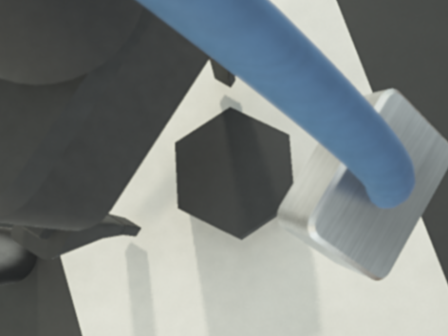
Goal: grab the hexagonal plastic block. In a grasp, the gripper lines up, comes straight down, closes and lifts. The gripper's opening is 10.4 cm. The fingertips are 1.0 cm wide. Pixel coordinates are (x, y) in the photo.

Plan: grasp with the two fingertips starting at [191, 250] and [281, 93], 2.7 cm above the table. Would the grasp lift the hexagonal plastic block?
Yes
